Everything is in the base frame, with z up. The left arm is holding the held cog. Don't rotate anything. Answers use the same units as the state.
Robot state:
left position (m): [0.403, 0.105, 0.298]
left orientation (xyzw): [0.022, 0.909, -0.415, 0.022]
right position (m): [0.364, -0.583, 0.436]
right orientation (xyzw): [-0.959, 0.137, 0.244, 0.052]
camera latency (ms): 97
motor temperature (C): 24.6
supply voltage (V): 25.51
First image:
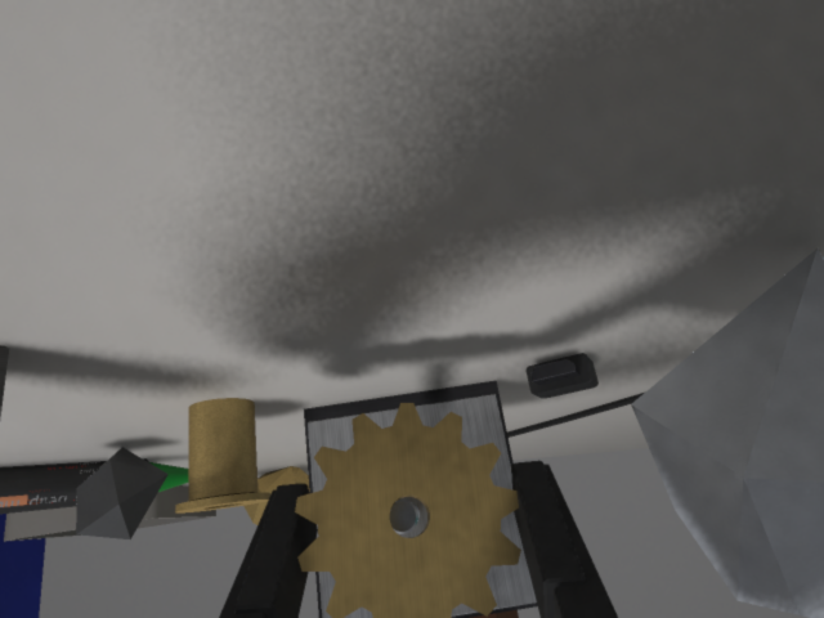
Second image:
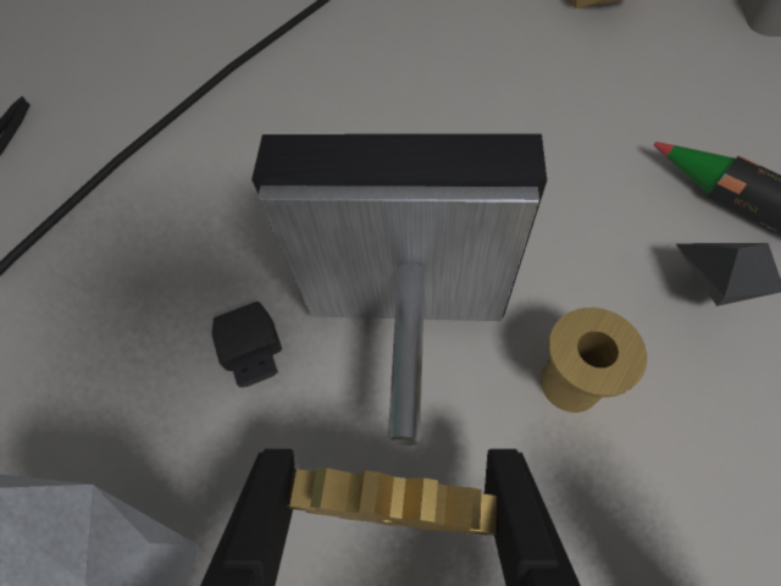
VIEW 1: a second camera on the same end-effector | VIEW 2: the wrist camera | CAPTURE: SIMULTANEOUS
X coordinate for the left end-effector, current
0.403
